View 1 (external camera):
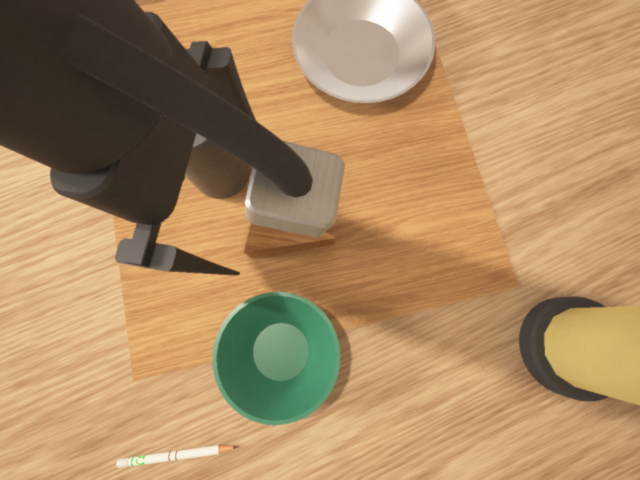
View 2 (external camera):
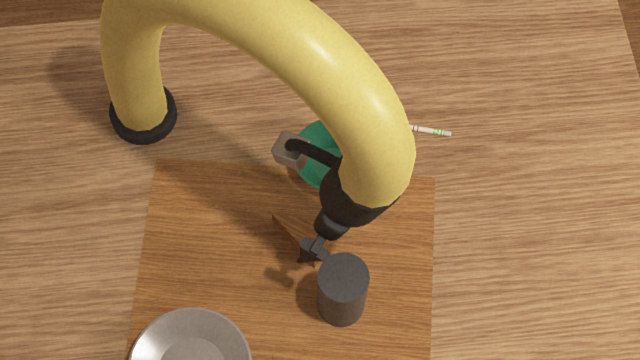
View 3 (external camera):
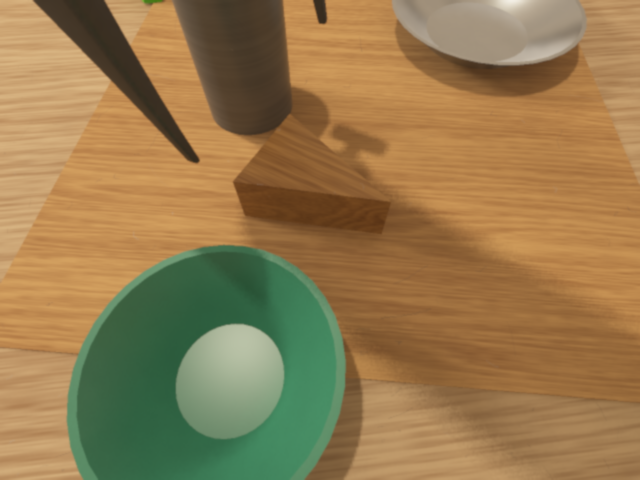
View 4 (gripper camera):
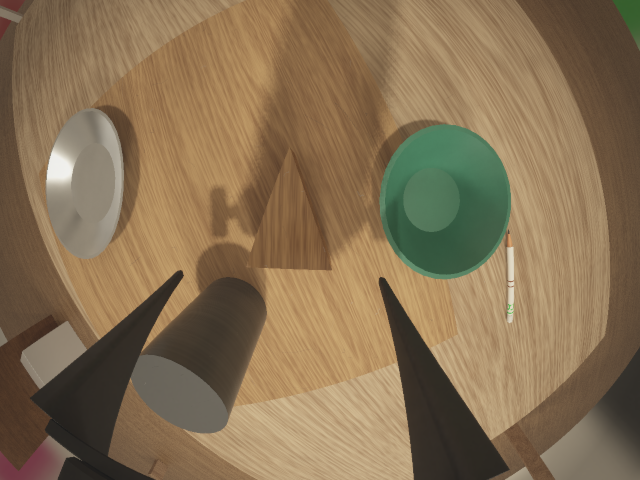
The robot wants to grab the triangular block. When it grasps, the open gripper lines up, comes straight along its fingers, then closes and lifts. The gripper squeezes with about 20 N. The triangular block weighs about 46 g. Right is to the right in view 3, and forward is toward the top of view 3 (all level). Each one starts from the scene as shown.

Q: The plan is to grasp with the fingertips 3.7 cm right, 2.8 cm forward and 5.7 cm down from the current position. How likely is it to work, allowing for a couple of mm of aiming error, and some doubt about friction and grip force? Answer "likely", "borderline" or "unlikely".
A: unlikely

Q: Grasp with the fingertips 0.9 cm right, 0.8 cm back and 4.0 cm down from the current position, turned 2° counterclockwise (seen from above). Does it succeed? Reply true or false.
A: false

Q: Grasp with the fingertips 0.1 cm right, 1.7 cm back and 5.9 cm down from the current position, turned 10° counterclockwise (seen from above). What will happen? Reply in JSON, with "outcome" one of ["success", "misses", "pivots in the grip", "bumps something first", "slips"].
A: {"outcome": "bumps something first"}

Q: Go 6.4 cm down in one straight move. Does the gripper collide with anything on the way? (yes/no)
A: yes

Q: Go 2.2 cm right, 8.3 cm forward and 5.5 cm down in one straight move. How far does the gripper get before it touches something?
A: About 9.1 cm

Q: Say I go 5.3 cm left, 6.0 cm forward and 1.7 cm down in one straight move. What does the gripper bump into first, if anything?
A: The cylinder
